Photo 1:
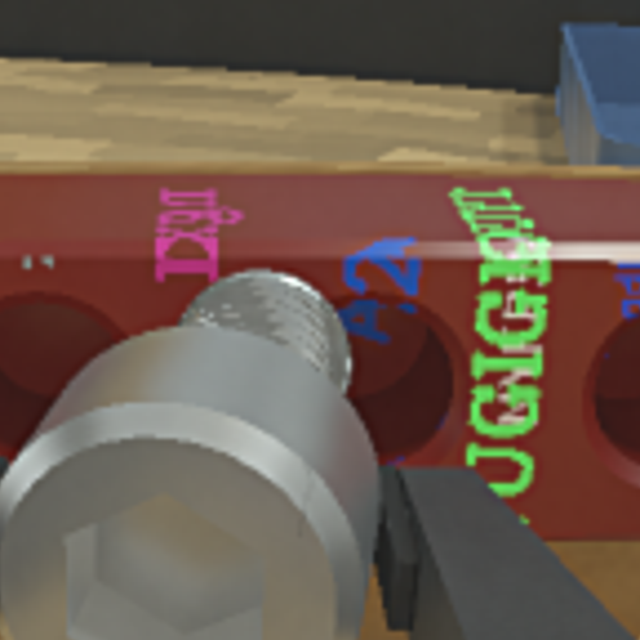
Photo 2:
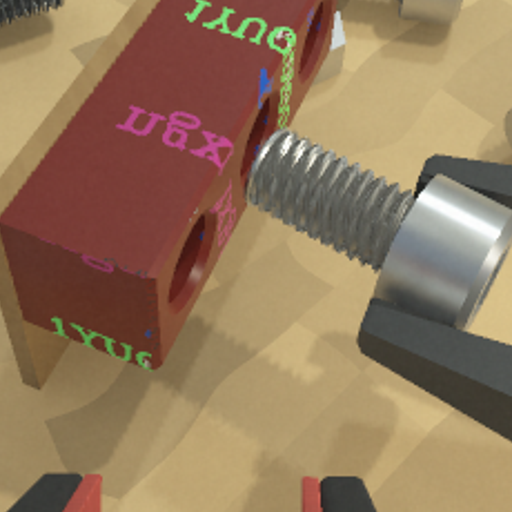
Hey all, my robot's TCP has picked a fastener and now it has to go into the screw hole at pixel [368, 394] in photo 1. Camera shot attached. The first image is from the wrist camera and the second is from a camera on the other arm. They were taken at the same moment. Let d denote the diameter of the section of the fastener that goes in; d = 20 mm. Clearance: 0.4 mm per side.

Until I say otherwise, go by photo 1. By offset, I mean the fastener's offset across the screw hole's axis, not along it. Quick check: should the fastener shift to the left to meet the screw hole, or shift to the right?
It should shift to the right.
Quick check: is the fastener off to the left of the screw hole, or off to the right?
It's off to the left.
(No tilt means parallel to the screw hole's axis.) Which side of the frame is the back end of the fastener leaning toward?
Left
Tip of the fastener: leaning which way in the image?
Right
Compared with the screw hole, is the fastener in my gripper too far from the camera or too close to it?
It's too close to the camera.
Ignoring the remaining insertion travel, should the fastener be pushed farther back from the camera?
Yes.
